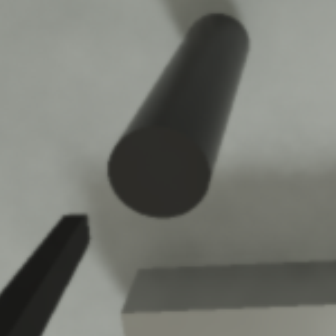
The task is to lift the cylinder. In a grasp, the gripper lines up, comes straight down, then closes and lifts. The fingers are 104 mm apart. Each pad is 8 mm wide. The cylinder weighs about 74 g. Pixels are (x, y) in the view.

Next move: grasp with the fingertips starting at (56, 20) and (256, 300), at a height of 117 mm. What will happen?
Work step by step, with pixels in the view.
Way in: clear.
Between the pads: nothing. They close 2 mm short of it.
Answer: The fingers miss it, and close on air.
